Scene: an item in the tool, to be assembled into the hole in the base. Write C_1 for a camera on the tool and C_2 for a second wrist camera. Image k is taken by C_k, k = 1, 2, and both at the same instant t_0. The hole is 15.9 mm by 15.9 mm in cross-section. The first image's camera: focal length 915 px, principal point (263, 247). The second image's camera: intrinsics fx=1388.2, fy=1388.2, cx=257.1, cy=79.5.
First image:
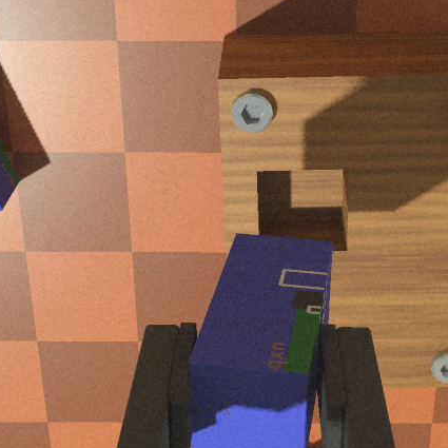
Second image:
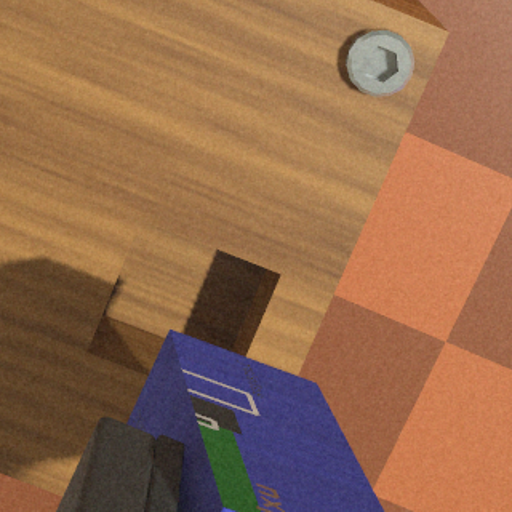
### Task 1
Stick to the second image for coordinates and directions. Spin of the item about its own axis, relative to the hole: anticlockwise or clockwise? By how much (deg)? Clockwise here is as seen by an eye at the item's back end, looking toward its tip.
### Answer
2.1 degrees clockwise

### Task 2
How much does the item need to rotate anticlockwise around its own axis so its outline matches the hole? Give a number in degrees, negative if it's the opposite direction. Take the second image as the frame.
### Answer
2.1

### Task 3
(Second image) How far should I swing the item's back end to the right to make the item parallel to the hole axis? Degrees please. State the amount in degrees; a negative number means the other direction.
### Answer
-9.5

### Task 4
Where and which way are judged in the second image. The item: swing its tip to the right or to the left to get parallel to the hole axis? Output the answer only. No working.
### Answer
Right

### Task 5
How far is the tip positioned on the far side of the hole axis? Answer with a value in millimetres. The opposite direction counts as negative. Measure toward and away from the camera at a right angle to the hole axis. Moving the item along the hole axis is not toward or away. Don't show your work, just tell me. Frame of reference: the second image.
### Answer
1.4

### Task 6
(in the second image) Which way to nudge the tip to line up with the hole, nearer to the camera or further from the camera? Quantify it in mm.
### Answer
1.4 mm nearer
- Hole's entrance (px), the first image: (302, 211)
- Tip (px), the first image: (283, 277)
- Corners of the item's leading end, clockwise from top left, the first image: (236, 232), (333, 240), (328, 321), (237, 312)
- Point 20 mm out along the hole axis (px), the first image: (307, 265)
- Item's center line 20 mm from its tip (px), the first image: (263, 356)
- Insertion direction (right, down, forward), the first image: [0.00, -0.46, 0.89]
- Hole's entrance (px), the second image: (183, 313)
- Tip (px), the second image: (210, 427)
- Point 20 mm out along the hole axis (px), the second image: (173, 388)
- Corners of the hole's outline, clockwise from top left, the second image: (141, 219), (281, 274), (224, 405), (86, 352)
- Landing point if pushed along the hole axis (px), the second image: (216, 329)
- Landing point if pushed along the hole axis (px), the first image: (280, 210)
